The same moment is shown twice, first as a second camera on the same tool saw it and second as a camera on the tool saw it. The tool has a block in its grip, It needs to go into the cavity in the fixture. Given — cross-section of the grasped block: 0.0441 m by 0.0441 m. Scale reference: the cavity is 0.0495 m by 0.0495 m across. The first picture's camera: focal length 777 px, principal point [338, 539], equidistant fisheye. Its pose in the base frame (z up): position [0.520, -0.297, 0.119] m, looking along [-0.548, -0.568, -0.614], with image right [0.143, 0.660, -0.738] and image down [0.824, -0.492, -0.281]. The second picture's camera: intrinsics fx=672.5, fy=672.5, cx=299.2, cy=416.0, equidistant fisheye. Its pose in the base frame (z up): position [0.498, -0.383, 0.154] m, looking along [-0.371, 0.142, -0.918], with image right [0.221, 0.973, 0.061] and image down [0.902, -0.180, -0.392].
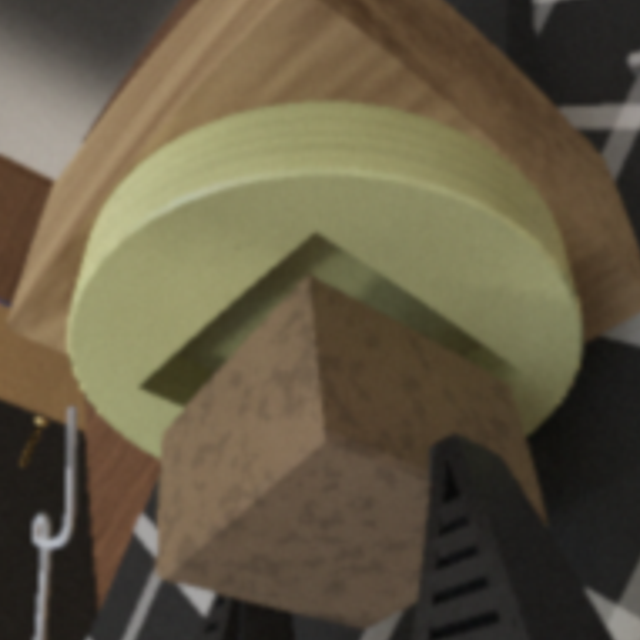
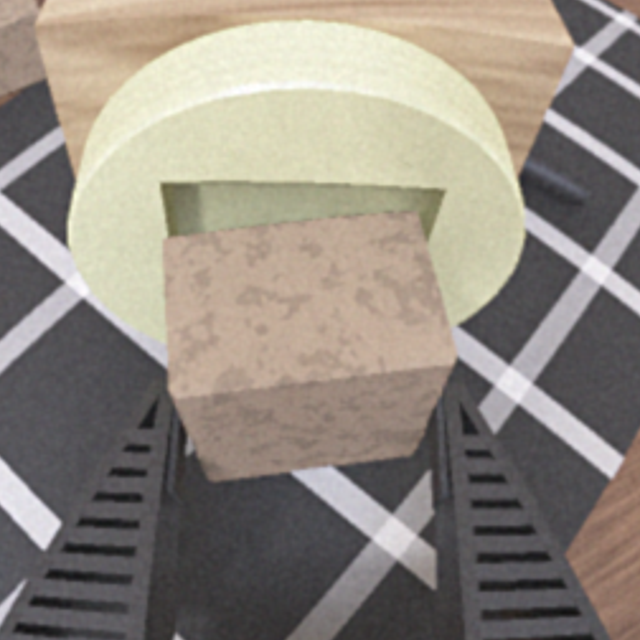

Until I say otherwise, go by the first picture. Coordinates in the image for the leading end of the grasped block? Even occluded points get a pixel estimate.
[333, 403]
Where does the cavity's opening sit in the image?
[329, 377]
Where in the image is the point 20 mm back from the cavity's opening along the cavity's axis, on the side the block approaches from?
[329, 475]
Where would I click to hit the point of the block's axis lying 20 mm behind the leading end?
[344, 497]
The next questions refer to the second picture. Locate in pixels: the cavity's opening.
[296, 266]
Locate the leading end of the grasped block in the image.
[292, 288]
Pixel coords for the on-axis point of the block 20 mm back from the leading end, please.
[306, 378]
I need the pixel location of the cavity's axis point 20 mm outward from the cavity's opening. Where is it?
[298, 354]
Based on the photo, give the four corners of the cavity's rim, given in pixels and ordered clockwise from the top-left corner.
[159, 181], [447, 189], [396, 330], [183, 328]
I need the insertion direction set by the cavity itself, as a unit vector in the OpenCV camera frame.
[-0.02, -0.92, 0.39]
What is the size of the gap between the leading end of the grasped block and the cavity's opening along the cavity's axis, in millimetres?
4.1
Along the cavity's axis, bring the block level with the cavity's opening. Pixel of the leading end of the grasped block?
[291, 271]
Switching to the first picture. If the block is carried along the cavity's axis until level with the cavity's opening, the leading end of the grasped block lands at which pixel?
[333, 384]
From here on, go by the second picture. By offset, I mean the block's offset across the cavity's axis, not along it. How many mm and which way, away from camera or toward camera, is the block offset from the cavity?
1.9 mm away from the camera.
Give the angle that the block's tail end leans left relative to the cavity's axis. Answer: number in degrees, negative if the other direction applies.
-7
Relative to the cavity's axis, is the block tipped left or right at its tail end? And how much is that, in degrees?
7° right
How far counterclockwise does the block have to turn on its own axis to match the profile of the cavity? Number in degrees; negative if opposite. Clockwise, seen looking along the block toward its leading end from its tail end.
-4
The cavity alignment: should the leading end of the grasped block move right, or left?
right
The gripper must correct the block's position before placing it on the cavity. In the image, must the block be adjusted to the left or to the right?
To the right
